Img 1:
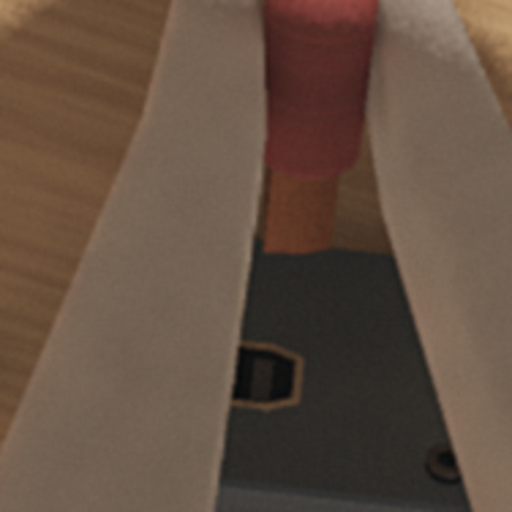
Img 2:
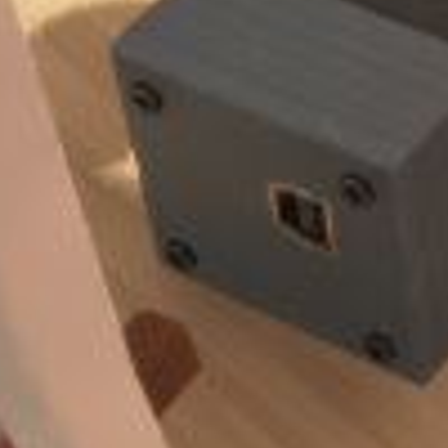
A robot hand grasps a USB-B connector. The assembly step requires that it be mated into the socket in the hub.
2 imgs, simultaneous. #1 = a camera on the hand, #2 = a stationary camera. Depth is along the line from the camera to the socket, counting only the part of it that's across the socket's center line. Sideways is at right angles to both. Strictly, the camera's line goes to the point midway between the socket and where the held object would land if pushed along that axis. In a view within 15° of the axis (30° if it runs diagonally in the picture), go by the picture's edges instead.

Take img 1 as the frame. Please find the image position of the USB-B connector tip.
(296, 231)
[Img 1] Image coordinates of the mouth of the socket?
(262, 375)
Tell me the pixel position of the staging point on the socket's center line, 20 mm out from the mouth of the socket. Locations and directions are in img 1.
(275, 248)
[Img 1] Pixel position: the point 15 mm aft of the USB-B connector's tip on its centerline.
(308, 117)
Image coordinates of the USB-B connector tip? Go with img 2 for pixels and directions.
(170, 334)
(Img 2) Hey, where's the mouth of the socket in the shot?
(302, 216)
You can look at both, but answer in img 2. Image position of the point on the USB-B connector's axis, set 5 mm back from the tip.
(144, 365)
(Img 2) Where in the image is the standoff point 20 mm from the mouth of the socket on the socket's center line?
(200, 325)
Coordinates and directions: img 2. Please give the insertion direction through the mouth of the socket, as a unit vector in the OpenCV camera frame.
[0.52, -0.62, 0.59]
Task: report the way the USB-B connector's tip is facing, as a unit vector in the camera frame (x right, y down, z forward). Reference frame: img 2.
[0.51, -0.68, 0.53]
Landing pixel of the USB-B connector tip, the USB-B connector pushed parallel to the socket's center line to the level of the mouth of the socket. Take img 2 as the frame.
(287, 209)
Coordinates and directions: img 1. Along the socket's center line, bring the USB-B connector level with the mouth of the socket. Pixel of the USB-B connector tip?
(280, 378)
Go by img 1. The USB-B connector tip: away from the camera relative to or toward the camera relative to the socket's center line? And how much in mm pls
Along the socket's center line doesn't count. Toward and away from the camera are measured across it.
toward, 0.2 mm
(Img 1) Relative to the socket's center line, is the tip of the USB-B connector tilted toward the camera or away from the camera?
toward
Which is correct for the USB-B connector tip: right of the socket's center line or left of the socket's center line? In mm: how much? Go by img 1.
right, 2.1 mm
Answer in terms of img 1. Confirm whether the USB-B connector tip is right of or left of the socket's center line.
right
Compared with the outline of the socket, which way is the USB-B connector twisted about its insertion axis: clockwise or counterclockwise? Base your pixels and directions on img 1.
It's twisted counterclockwise.
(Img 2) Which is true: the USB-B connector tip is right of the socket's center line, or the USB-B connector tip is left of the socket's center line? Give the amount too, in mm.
left, 1.9 mm
